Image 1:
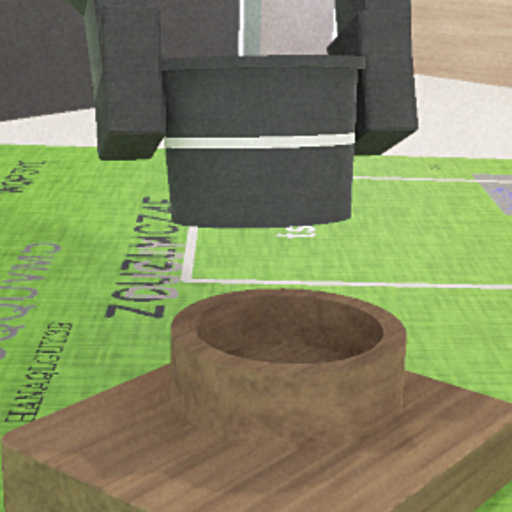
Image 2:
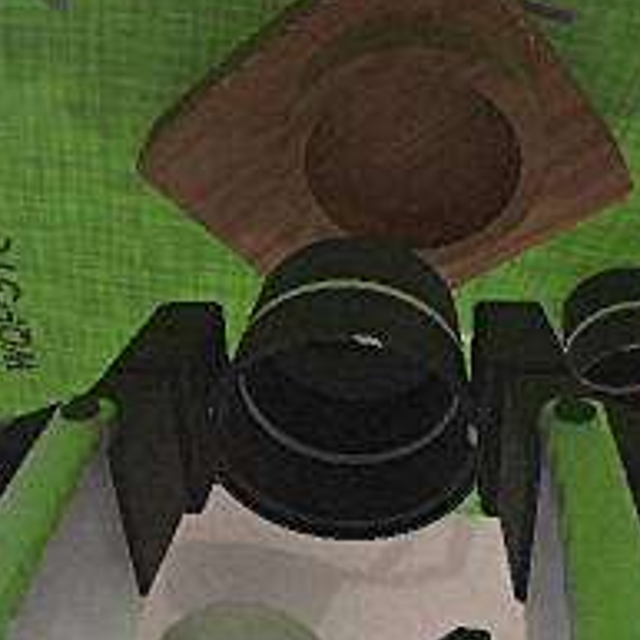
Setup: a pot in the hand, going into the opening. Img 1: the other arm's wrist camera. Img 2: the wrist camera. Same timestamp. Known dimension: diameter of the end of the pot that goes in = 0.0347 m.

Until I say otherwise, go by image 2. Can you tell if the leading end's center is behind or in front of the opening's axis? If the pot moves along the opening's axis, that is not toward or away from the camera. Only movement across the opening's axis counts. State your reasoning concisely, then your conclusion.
Image 2: leading end at [356, 324], opening at [413, 168]
Image 1: leading end at [261, 218], opening at [289, 326]
Let g be the gap along the axis, d the offset away from image 2's camera, and s the offset to the right in image 2
s ≈ -9.4 mm
In image 2 it looks 26.2 mm out along the axis: 0.56 g + 0.82 d + 0.05 s = 26.2
In image 1 it looks 20.7 mm out along the axis: 0.93 g - 0.35 d + 0.08 s = 20.7
Solving: g = 28.1 mm, d = 13.3 mm
So: Behind
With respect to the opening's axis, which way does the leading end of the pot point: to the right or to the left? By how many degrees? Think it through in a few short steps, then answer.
Leading end at [356, 324]
30 mm back along its center line: [342, 449]
If it were straight, that would be at [347, 473]
The difference has a component of 4.3 px to the left
At about 6.96 px/mm, that's 4.3 / 6.96 = 0.6 mm
Its tail end leans asin(0.6 / 30) = 1° that way, so its leading end points to the right
So: 1° right
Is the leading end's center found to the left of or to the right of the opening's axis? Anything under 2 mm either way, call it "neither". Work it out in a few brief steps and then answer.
Leading end at [356, 324], opening at [413, 168]
Gap along the axis ≈ 28.0 mm
Pushed straight in, it lands at [362, 222]
Its miss has a component of 49.3 px to the left
Scale that way ≈ 5.23 px/mm
Offset = 49.3 / 5.23 = 9.4 mm
So: Left
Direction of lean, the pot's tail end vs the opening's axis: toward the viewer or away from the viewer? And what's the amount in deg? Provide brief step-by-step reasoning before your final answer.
Leading end at [356, 324]
30 mm back along its center line: [342, 449]
If it were straight, that would be at [347, 473]
The difference has a component of 20.5 px toward the viewer
At about 3.85 px/mm, that's 20.5 / 3.85 = 5.3 mm
Its tail end leans asin(5.3 / 30) = 10° that way, so its leading end points away from the viewer
So: 10° toward
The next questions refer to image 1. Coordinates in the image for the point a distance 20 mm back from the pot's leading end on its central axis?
[259, 114]
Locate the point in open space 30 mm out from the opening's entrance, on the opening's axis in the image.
[294, 191]
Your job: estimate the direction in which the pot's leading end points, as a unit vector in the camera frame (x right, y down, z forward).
[0.02, 0.99, 0.14]
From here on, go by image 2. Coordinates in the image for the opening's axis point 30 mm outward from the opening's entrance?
[414, 277]
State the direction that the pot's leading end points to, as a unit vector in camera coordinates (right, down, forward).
[0.01, -0.64, 0.77]
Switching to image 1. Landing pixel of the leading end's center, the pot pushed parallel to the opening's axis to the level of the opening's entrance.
[257, 352]
